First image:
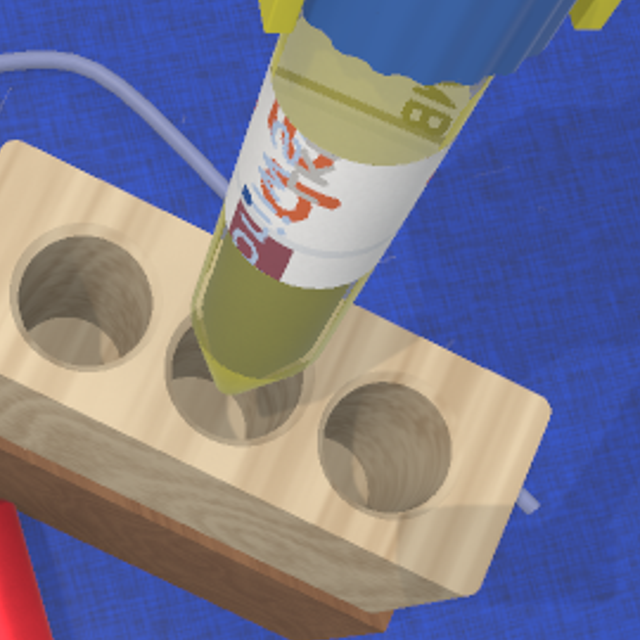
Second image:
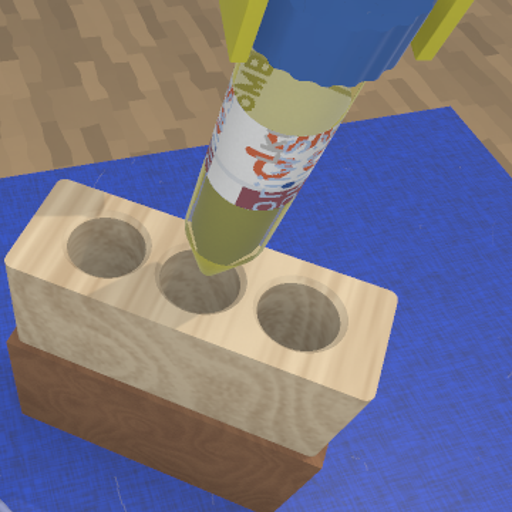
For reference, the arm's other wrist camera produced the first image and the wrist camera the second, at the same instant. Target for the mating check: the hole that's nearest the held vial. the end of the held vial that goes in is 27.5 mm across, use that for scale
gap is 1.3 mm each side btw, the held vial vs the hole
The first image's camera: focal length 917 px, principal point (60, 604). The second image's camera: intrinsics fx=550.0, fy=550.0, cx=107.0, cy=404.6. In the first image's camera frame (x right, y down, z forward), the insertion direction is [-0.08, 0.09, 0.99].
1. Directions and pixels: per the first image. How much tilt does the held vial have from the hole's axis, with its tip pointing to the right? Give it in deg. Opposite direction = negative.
1

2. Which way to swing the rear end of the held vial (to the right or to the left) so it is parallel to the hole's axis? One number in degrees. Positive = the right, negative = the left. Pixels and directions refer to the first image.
1

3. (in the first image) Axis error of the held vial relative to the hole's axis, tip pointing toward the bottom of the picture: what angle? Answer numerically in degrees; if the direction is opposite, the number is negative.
11

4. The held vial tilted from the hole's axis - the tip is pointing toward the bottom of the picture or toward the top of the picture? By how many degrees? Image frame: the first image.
Down, 11°

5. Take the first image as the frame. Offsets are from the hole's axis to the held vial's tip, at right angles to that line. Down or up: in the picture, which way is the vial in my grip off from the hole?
down

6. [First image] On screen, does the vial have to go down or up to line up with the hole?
Up

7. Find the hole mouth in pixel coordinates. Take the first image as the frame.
(240, 371)

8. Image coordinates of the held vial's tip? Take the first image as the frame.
(230, 381)

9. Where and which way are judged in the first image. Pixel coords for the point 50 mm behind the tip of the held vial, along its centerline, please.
(301, 229)

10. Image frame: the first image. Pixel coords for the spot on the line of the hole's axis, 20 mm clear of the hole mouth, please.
(267, 337)

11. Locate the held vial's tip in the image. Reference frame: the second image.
(208, 267)

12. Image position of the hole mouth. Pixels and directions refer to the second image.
(200, 276)

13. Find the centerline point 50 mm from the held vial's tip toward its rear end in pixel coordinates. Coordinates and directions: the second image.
(250, 175)

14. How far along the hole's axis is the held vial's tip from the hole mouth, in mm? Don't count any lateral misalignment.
2 mm

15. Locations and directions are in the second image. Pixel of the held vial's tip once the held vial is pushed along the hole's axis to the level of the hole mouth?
(207, 270)

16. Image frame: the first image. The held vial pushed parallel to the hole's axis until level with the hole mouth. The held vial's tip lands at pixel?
(228, 383)

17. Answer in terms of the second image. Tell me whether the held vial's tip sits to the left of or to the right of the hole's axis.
Right

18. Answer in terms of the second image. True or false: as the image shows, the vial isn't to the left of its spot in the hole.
True
